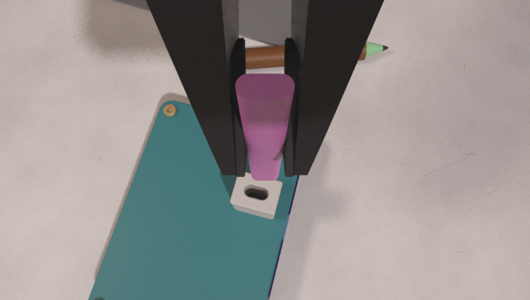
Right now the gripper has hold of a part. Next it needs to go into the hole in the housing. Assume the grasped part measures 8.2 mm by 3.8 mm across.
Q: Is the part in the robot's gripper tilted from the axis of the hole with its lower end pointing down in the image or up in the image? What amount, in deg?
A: 0°

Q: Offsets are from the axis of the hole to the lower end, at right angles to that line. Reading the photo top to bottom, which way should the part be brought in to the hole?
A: Toward the bottom

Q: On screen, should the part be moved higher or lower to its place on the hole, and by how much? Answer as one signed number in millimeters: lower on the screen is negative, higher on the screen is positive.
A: -1.2 mm

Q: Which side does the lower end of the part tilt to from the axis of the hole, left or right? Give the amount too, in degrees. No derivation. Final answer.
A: 0°

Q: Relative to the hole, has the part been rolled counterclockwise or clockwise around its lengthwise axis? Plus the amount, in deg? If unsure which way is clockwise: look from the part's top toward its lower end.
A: Counterclockwise, 15°

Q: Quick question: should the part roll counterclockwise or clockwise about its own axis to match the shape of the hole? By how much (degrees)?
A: Clockwise, 15°
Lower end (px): (265, 174)
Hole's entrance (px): (256, 192)
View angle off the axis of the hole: 9°
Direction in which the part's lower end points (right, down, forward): [0.00, 0.27, 0.96]
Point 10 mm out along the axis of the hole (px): (255, 187)
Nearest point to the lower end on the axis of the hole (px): (254, 178)
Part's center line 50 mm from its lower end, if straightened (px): (265, 110)
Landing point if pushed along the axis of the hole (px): (265, 188)
